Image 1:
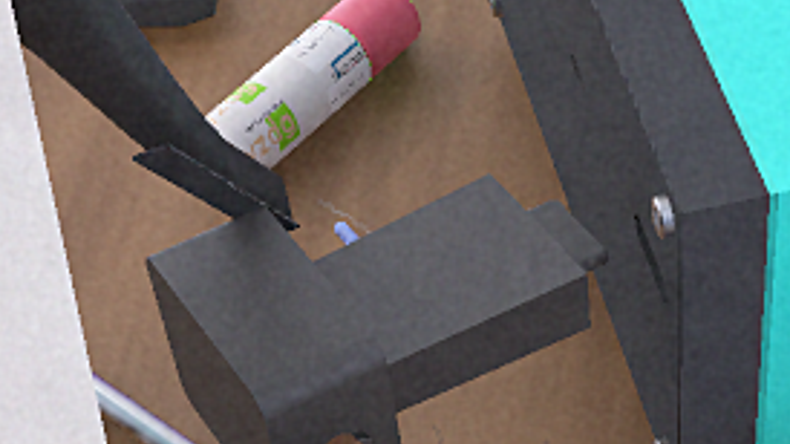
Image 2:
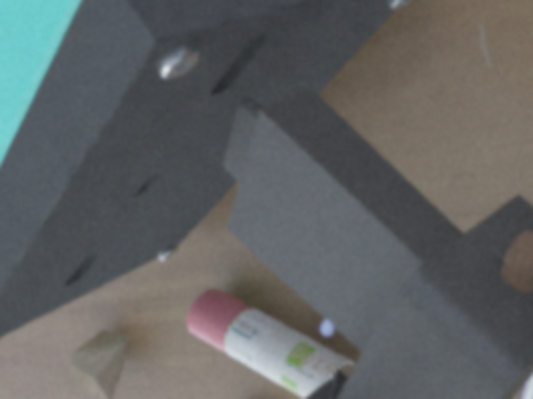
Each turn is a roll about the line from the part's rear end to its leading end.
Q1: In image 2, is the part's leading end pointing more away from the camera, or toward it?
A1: away

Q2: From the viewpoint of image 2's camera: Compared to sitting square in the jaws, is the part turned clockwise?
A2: no

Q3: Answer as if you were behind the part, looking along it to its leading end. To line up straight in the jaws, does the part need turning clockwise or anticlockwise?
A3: clockwise

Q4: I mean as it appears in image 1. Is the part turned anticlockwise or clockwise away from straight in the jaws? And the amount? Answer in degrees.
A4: anticlockwise, 29°
